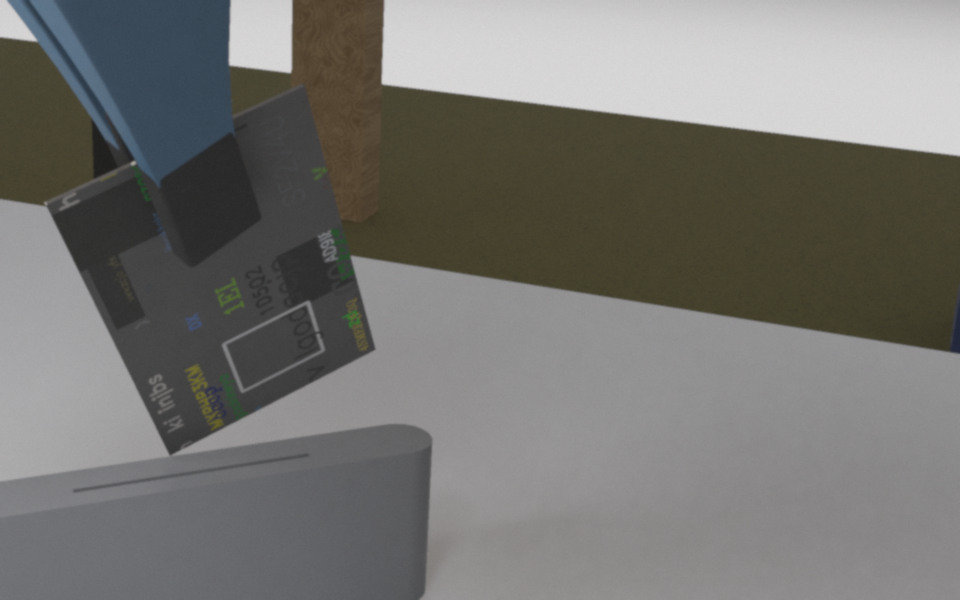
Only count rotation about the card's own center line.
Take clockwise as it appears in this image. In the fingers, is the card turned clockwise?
Yes
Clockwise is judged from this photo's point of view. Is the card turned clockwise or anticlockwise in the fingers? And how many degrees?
13° clockwise
